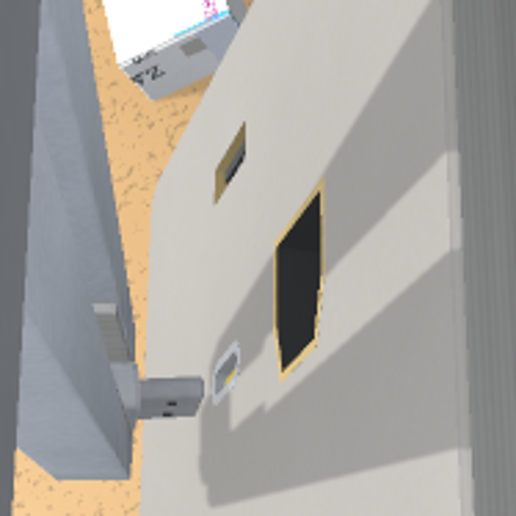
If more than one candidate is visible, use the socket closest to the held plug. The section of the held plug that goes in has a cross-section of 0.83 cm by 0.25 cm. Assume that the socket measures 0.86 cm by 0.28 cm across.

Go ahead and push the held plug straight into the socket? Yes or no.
No. Swing the held plug's back end 9° up in the image and 4° closer to the camera, pivoting on its tip. Shift the held plug 2.8 mm up in the image and 4.0 mm closer to the camera. Then slide it straight in.

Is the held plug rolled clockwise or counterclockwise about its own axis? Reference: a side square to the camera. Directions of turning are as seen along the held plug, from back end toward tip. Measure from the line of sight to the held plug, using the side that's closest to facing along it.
Counterclockwise
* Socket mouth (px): x=225, y=373
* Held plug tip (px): x=199, y=396
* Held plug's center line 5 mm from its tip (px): x=153, y=398
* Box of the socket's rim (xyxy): [214, 351, 237, 394]
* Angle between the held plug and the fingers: 79°
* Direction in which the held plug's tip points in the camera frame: [0.97, -0.05, 0.24]
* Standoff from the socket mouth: 1.6 mm
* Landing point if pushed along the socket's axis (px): x=213, y=398
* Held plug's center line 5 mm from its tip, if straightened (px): x=153, y=391
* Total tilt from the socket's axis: 10°
